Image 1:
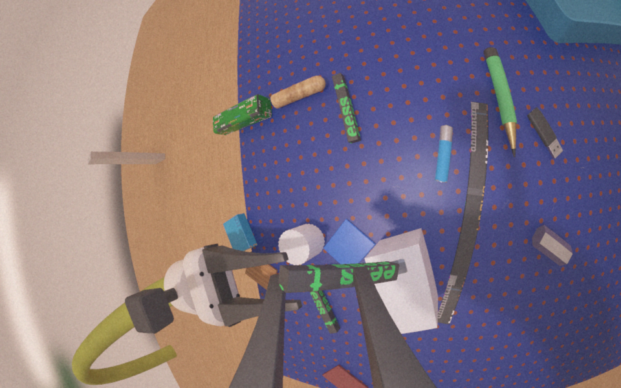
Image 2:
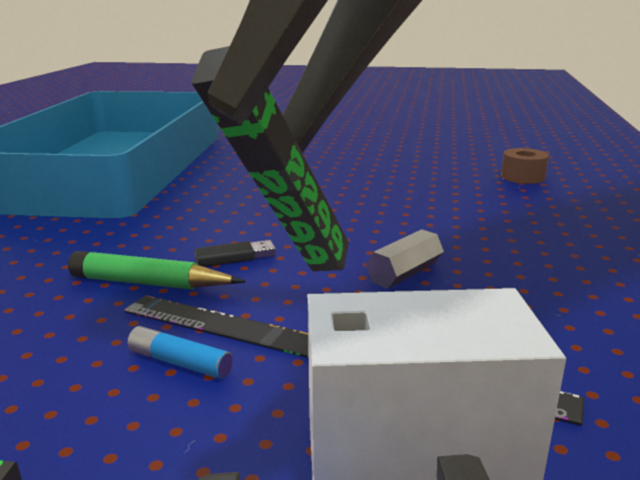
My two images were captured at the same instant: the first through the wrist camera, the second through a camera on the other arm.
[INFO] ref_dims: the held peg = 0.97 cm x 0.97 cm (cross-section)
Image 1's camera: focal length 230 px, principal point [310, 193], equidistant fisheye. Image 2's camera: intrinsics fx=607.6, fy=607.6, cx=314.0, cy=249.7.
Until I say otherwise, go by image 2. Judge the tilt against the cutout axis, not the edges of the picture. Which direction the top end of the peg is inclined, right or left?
It is inclined to the left.
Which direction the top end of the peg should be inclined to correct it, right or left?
It should be inclined to the right.
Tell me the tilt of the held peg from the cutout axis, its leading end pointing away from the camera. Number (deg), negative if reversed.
29
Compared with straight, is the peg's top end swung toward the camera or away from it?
The top end is swung toward the camera.
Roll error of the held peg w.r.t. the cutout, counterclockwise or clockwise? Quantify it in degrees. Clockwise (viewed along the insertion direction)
Clockwise, 19°
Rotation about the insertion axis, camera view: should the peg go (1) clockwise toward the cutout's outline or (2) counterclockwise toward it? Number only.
2
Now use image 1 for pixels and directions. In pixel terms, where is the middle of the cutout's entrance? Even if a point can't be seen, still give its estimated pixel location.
[398, 267]
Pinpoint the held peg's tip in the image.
[391, 270]
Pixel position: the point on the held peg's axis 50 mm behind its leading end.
[316, 277]
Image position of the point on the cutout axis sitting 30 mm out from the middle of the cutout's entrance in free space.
[390, 287]
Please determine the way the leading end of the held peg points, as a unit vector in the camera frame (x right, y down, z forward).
[0.87, 0.14, 0.47]
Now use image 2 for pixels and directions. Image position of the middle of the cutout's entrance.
[350, 320]
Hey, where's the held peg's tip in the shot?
[329, 255]
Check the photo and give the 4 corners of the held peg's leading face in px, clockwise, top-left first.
[316, 242], [349, 240], [344, 270], [310, 271]
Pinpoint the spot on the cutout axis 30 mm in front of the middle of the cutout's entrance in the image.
[352, 222]
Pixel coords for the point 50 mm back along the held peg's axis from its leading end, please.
[253, 123]
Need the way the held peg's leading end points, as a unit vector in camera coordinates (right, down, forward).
[0.34, 0.56, 0.75]
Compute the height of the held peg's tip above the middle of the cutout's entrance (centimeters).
2.03 cm
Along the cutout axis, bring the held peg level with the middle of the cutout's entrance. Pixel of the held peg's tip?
[329, 320]
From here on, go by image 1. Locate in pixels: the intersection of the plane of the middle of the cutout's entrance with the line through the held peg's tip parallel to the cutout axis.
[397, 259]
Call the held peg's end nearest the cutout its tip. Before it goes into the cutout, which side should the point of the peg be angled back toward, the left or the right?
It should be angled back toward the left.
